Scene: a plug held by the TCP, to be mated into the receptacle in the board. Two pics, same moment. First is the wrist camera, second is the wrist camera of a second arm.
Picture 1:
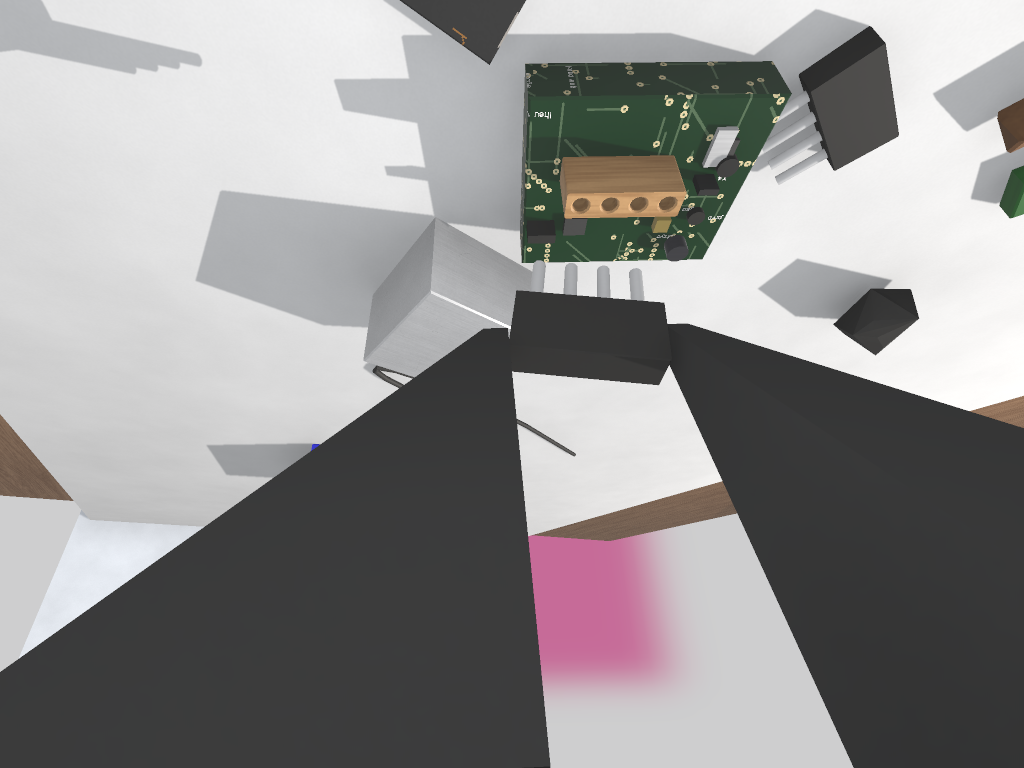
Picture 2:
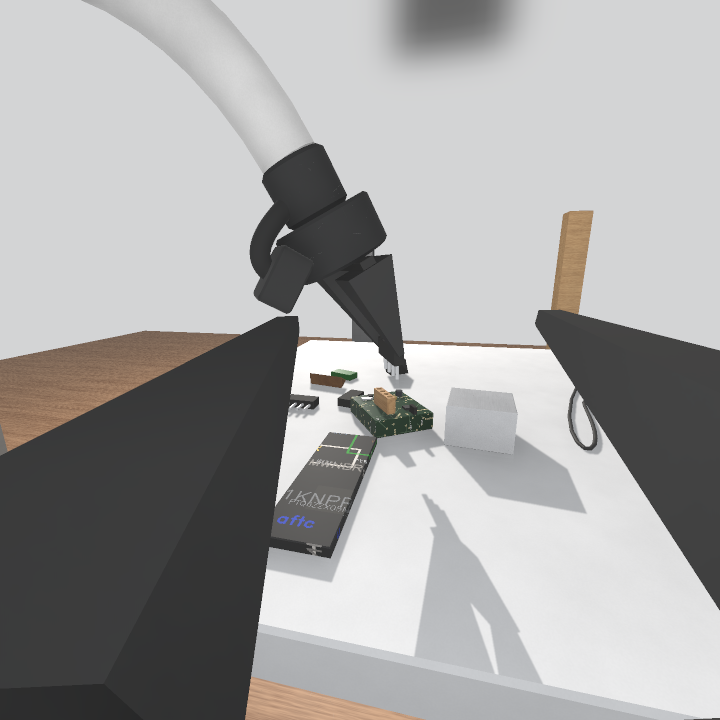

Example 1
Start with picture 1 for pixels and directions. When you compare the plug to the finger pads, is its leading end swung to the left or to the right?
right

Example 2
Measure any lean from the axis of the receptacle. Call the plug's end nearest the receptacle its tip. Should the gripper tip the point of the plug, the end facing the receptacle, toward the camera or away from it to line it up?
Toward the camera

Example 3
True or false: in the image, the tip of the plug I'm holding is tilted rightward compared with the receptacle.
True

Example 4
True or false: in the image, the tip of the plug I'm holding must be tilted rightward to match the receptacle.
False

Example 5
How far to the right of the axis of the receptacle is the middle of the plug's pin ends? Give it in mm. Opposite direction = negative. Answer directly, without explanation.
-12.2

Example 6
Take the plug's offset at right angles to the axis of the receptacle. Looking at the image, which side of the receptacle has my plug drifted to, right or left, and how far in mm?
Left, 12.2 mm
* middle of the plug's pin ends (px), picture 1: [587, 269]
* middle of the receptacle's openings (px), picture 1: [624, 205]
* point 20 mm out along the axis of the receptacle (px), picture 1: [636, 259]
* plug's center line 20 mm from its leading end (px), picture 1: [586, 327]
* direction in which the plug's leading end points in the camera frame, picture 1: [0.11, -0.81, 0.58]
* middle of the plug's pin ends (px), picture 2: [391, 373]
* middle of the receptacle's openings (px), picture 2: [384, 392]
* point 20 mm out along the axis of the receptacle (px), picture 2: [384, 372]
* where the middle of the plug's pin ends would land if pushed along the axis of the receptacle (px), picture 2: [390, 396]
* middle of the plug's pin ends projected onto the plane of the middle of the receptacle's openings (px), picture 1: [577, 208]

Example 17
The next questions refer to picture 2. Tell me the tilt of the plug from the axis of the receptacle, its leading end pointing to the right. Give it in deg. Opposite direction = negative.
+3

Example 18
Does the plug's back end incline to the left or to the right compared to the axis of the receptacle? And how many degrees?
3° left
